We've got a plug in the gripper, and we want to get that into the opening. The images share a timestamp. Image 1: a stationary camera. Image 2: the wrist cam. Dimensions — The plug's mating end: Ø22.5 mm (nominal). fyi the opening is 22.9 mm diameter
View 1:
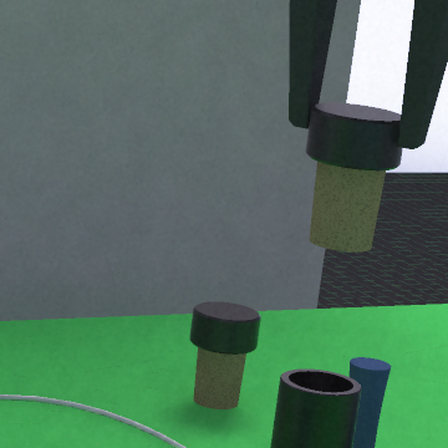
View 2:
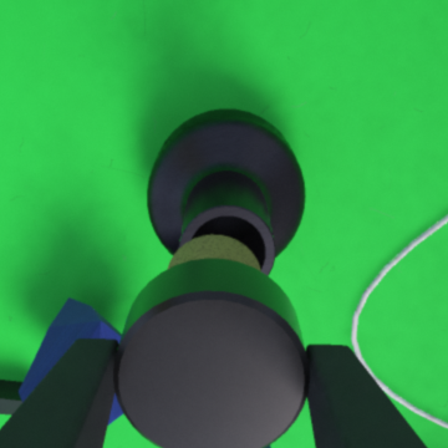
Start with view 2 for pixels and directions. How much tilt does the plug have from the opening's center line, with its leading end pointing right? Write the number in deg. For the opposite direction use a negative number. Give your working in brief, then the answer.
Leading end at (213, 281)
30 mm back along its center line: (212, 344)
If it were straight, that would be at (212, 344)
The difference has a component of 0.0 px left
At about 5.64 px/mm, that's 0.0 / 5.64 = 0.0 mm
Its rear end leans asin(0.0 / 30) = 0° that way
Answer: 0

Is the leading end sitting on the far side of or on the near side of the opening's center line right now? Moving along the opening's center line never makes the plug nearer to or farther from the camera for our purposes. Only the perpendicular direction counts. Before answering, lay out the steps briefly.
View 2: leading end at (213, 281), opening at (227, 253)
View 1: leading end at (340, 243), opening at (321, 381)
Let g be the gap along the axis, d the offset away from view 2's camera, and s the offset to the right in view 2
s ≈ -3.4 mm
In view 2 it looks 5.8 mm out along the axis: 0.33 g + 0.94 d + 0.02 s = 5.8
In view 1 it looks 46.3 mm out along the axis: 0.96 g + 0.28 d + 0.09 s = 46.3
Solving: g = 52.1 mm, d = -12.0 mm
Answer: near side

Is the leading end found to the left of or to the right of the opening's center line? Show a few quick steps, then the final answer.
Leading end at (213, 281), opening at (227, 253)
Gap along the axis ≈ 52.3 mm
Pushed straight in, it lands at (215, 213)
Its miss has a component of 11.5 px left
Scale that way ≈ 3.44 px/mm
Offset = 11.5 / 3.44 = 3.3 mm
Answer: left
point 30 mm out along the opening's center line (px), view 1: (333, 298)
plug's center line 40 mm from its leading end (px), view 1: (357, 124)
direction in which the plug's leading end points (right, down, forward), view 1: [-0.12, 0.94, 0.33]
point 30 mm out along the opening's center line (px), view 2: (228, 293)
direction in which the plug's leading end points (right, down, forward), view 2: [0.03, -0.49, 0.87]
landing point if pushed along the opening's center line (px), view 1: (318, 391)
